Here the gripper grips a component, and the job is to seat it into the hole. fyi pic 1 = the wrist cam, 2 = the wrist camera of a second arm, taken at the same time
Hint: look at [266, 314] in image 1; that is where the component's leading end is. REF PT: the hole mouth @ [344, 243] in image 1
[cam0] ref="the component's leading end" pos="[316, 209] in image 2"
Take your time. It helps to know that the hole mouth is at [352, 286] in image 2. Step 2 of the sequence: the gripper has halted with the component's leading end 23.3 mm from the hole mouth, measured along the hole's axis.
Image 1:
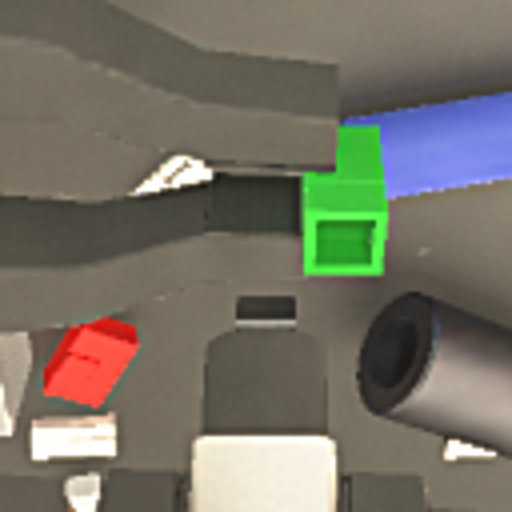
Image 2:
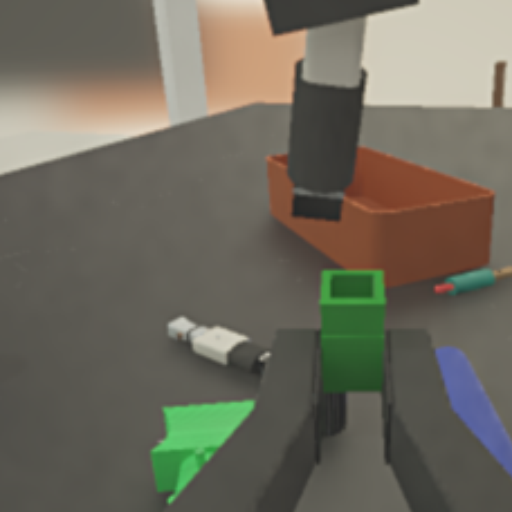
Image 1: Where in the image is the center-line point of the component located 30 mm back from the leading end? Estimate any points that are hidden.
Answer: [263, 500]
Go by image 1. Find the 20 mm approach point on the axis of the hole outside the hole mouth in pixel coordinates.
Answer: [349, 330]
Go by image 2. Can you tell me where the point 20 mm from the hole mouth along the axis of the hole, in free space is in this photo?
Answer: [352, 196]
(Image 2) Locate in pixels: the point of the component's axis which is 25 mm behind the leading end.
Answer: [332, 55]
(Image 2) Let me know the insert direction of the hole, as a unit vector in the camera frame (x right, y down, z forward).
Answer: [0.00, 0.85, 0.53]
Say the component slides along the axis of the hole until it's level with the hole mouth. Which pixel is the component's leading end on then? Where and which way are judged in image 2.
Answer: [320, 321]
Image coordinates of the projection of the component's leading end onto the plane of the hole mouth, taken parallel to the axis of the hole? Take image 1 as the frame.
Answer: [268, 211]
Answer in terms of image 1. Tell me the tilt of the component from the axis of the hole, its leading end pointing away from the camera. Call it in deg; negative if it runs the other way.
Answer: -7
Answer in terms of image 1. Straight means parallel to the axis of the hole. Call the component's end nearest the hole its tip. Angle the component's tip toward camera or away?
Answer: away
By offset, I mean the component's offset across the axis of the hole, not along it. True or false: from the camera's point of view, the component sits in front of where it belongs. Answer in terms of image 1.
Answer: True
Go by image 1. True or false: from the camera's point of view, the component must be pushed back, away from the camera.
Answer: True
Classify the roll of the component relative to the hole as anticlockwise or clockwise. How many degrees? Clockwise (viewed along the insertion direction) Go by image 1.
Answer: anticlockwise, 1 deg
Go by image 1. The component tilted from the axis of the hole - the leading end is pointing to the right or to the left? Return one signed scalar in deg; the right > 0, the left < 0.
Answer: 0
